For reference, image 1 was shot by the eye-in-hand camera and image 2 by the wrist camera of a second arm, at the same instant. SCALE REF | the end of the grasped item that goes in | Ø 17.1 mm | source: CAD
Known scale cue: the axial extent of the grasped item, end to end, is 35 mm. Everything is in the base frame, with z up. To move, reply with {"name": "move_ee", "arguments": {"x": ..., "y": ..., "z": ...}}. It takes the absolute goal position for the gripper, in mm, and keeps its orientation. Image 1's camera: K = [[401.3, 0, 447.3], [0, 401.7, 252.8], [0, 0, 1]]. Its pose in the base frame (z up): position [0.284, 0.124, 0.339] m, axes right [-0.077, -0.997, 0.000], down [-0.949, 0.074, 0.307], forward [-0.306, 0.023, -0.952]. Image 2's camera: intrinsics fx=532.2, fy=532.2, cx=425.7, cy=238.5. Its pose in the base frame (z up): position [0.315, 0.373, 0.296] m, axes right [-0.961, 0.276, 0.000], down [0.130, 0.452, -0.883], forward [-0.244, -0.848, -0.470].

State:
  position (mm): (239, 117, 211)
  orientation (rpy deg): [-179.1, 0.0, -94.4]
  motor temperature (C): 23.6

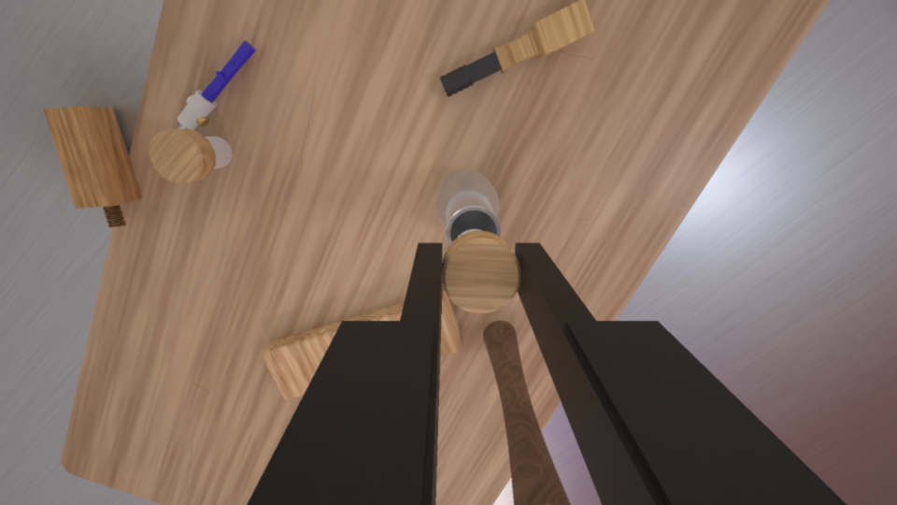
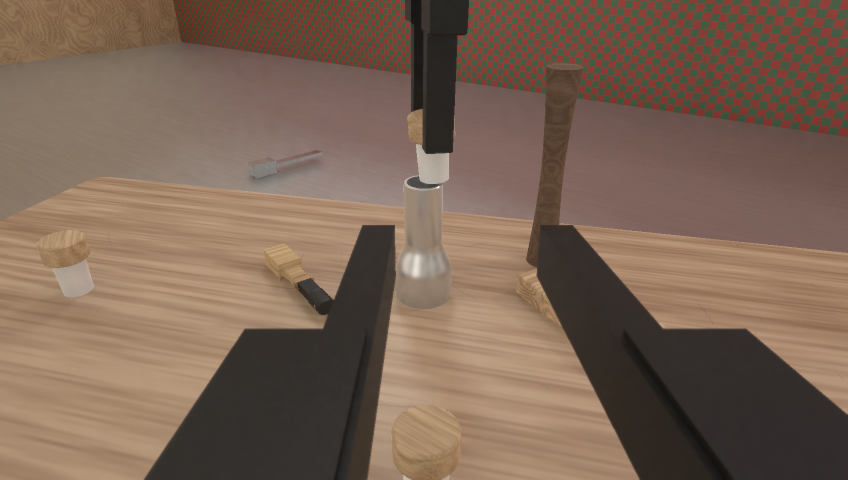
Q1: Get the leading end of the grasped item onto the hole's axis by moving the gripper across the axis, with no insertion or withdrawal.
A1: {"name": "move_ee", "arguments": {"x": 245, "y": 117, "z": 211}}
